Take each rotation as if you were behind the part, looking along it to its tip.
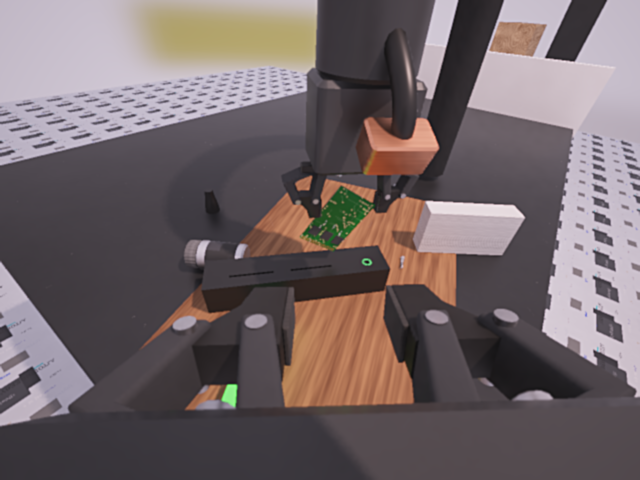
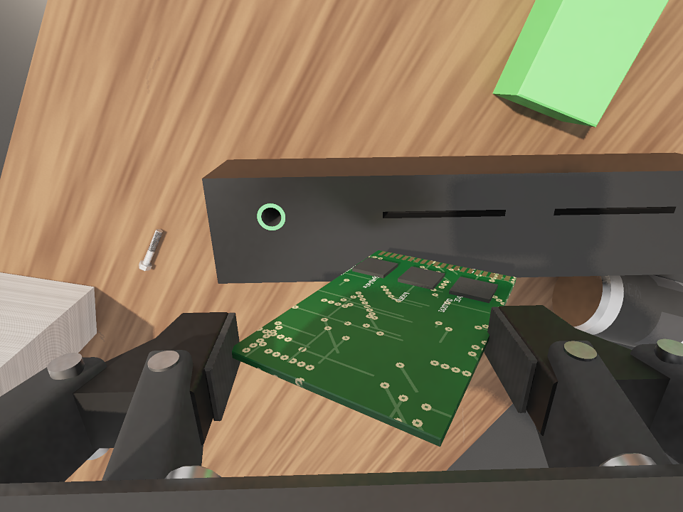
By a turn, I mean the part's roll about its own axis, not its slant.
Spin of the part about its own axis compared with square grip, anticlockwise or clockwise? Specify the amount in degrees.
1 deg clockwise
